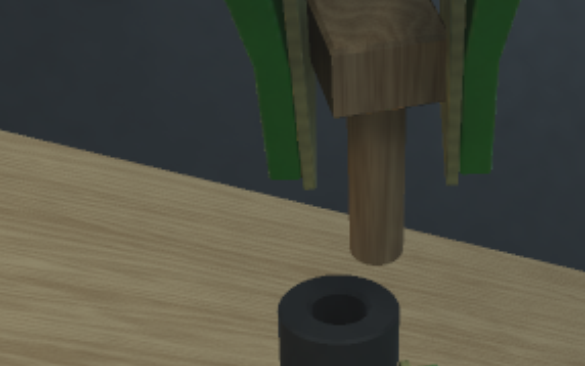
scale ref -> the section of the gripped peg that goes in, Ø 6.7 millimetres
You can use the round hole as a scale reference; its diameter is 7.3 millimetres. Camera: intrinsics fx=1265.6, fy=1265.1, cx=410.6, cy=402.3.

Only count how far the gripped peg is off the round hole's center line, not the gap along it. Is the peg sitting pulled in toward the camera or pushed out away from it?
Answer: Pulled in toward the camera, 0.9 mm.
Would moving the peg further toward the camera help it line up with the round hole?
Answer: No
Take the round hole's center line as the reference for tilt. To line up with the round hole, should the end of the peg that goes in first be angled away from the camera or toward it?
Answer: toward
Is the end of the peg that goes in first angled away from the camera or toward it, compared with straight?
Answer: away
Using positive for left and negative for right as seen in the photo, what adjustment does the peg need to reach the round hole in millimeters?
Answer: +4.8 mm
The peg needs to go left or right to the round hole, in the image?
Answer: Left
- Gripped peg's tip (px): [376, 247]
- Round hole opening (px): [338, 306]
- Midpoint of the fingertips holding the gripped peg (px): [379, 132]
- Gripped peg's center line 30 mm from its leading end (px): [376, 35]
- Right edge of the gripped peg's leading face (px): [403, 247]
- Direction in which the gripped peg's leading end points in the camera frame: [-0.02, 0.66, 0.75]
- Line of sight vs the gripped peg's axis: 48.1°
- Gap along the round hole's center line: 9.5 mm
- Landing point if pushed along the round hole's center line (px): [375, 310]
